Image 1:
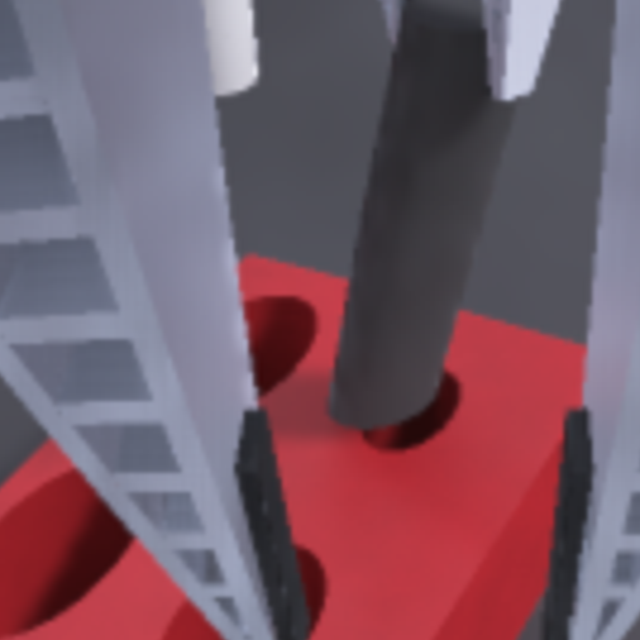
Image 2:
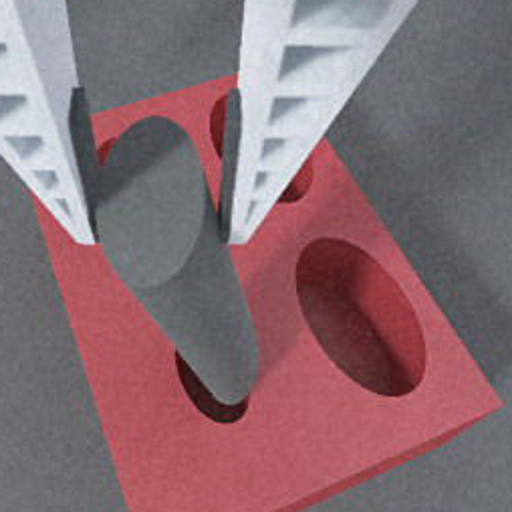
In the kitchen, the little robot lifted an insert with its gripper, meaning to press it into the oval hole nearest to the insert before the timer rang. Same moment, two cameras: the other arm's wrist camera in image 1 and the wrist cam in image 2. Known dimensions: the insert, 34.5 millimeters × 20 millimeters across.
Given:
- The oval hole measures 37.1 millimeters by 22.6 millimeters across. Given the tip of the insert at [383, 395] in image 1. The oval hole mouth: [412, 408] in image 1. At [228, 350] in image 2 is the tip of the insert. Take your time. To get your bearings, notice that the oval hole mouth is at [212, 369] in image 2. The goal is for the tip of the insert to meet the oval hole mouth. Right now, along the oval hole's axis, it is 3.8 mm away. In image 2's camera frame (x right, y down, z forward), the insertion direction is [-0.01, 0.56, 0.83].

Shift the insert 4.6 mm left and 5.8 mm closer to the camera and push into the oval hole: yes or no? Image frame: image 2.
No. Swing the insert's back end 10 degrees right and 8 degrees farther from the camera, pivoting on its leading end. Twist it 22 degrees counterclockwise, as seen from its back end. Then make that move, and guide it straight in.
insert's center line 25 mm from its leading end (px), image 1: [399, 323]
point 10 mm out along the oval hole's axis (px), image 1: [411, 378]
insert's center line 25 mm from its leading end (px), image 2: [218, 330]
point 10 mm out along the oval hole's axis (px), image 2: [213, 359]
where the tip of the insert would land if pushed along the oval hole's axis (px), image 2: [228, 354]
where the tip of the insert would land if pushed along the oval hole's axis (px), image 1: [384, 406]
